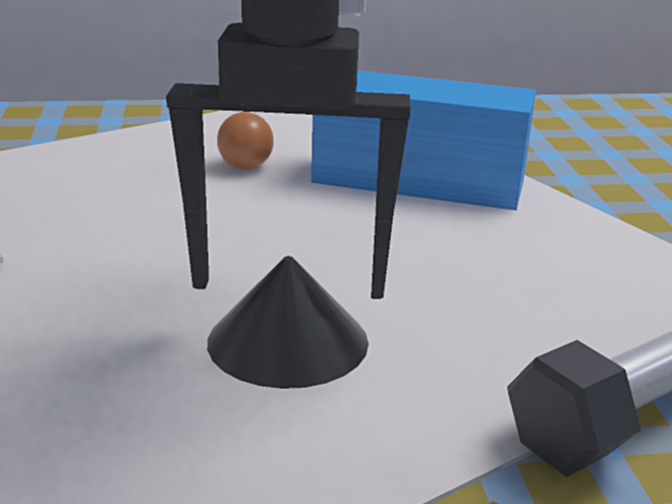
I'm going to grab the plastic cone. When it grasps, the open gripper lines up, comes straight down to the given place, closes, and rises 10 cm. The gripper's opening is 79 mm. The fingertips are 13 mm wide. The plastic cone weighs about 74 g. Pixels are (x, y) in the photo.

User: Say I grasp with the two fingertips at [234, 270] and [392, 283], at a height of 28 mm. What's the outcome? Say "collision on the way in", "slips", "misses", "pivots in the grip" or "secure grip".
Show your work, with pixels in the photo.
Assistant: Way in: clear.
The fingers overlap it by 9 mm from their tips.
They meet a corner or a slope.
That's too steep for friction to hold.
Answer: slips
